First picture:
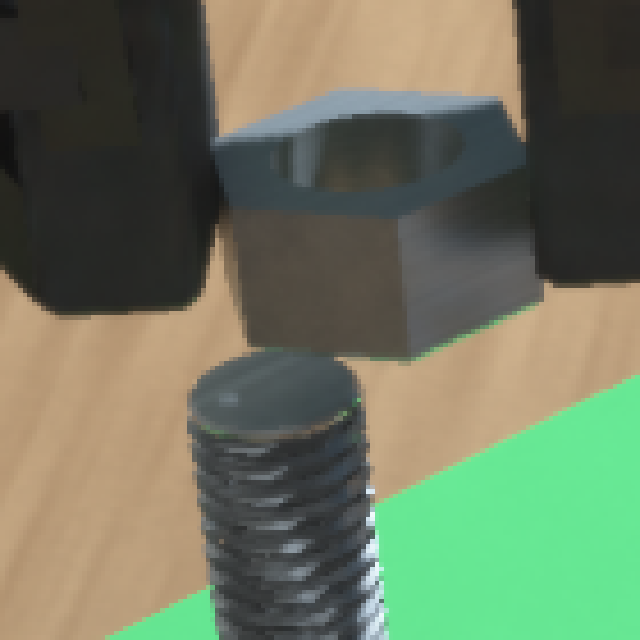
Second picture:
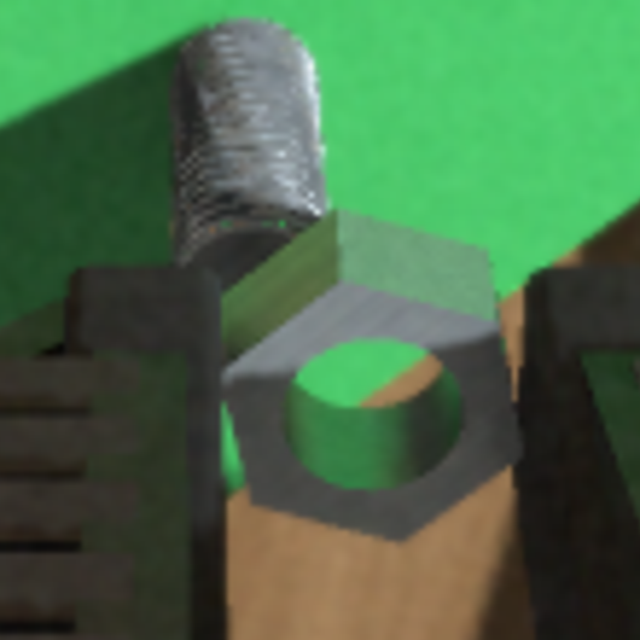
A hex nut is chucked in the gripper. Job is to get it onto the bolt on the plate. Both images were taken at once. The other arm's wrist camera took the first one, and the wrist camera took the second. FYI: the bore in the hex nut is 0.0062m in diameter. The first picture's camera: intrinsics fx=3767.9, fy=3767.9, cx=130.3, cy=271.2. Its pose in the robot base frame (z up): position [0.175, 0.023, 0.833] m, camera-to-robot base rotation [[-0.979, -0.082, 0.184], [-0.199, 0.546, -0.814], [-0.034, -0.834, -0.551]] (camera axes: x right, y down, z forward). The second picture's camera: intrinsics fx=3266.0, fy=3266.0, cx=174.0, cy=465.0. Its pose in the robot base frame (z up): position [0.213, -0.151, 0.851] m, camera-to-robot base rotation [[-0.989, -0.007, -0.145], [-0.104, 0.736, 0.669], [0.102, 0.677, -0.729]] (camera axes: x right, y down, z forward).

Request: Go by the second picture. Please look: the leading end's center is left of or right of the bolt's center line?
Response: right
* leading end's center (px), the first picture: (382, 294)
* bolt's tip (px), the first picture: (272, 388)
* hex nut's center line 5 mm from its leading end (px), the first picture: (368, 153)
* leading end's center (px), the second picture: (365, 335)
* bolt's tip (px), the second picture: (253, 291)
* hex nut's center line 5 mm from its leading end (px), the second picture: (372, 414)
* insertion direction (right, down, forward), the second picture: [-0.01, -0.60, 0.80]
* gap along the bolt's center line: 3.1 mm
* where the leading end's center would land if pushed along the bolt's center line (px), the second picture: (360, 286)
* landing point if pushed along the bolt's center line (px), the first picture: (391, 379)
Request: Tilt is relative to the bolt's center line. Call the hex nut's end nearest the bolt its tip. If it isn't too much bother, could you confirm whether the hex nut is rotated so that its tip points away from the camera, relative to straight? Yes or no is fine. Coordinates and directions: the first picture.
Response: No
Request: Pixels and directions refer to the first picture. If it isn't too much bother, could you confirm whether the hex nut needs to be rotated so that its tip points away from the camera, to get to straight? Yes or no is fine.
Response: Yes
